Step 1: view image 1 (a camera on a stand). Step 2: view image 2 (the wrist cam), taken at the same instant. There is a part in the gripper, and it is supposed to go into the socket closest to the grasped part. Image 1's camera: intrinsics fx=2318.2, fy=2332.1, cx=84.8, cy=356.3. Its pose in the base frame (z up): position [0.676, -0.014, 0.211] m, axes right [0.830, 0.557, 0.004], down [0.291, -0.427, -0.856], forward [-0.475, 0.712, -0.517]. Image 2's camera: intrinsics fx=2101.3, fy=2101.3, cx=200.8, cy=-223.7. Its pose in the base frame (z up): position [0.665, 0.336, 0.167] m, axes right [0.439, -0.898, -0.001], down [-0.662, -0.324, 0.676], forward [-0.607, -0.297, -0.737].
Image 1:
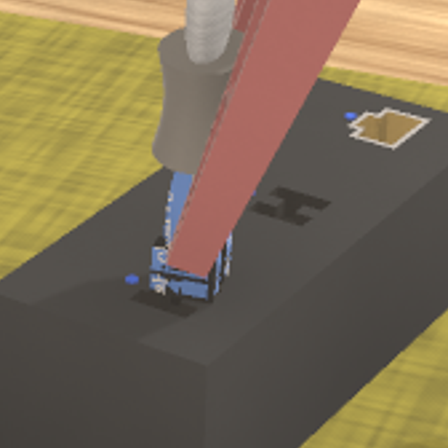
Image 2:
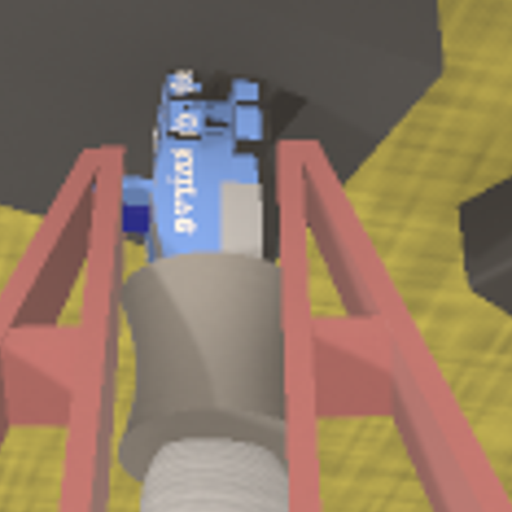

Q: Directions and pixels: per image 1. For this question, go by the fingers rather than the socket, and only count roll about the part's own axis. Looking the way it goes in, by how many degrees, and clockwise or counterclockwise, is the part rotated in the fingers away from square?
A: It's rotated 12° clockwise away from square.
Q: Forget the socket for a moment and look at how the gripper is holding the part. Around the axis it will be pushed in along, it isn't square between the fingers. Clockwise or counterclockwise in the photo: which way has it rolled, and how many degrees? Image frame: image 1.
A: clockwise, 12 degrees
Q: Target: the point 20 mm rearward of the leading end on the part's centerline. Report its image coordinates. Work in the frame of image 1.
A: [198, 170]
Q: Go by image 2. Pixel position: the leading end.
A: [209, 104]
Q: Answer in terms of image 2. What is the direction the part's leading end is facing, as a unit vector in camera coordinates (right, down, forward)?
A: [-0.02, -0.65, 0.76]
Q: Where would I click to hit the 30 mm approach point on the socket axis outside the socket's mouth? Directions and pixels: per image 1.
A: [180, 119]
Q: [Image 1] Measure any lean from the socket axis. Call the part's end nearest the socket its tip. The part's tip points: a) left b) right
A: a
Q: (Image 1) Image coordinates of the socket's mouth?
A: [175, 294]
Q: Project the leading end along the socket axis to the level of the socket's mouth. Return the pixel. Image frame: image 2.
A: [209, 102]
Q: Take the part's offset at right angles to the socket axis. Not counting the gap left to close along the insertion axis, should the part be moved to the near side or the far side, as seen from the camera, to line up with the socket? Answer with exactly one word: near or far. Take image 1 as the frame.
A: near
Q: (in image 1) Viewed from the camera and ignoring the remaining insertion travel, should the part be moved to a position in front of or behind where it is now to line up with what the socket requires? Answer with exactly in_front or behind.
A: in_front
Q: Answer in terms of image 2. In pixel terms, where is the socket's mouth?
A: [240, 113]
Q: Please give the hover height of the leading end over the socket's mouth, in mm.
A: 0
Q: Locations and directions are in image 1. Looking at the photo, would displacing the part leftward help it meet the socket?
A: Yes
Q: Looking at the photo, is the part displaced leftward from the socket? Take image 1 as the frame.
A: No
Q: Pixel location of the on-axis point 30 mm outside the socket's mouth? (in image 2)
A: [244, 371]
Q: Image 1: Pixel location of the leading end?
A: [189, 283]
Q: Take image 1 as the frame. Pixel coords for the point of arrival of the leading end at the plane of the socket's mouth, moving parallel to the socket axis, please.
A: [189, 285]
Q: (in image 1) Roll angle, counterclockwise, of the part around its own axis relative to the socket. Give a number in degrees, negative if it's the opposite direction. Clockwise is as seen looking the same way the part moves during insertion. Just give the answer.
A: 17
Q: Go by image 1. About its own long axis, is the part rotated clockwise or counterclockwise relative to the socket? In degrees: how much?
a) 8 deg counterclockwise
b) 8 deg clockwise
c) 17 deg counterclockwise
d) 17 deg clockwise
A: c
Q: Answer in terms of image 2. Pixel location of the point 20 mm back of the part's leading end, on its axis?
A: [213, 266]
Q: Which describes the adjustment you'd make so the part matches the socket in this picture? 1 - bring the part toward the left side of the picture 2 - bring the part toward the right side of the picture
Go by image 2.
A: 2
